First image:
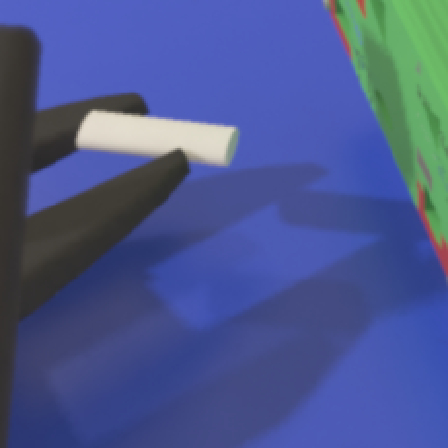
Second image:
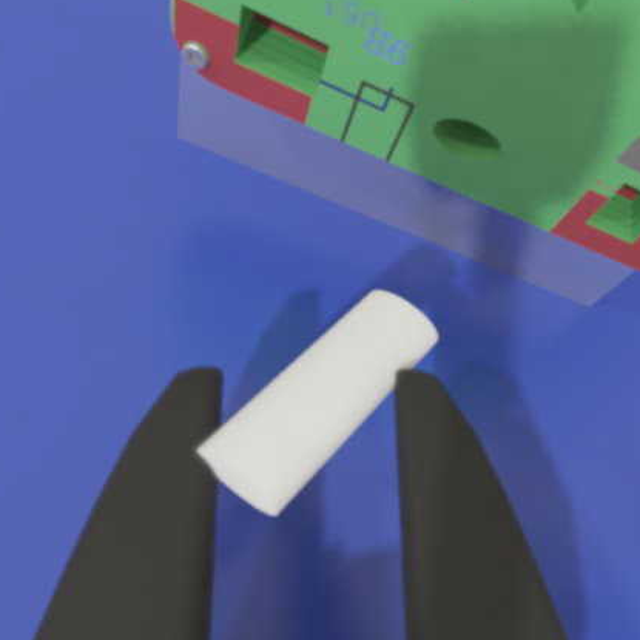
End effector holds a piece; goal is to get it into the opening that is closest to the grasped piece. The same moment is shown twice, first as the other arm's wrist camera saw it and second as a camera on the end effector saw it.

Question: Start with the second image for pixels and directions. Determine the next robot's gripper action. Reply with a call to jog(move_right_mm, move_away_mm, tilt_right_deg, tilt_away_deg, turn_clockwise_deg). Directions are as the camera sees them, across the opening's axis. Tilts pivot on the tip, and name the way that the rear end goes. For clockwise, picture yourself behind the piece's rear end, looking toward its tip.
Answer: jog(6.4, -2.5, 25, 11, 13)
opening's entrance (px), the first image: (383, 108)
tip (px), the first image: (231, 146)
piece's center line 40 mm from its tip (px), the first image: (104, 131)
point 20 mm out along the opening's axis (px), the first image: (321, 126)
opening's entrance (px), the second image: (467, 140)
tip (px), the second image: (402, 317)
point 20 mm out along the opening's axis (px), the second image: (456, 207)
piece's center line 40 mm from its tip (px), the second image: (260, 457)
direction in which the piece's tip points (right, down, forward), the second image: [0.58, -0.64, 0.50]
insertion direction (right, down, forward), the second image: [0.18, -0.89, 0.41]
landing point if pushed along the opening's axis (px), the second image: (437, 145)
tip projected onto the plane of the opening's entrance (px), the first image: (378, 105)
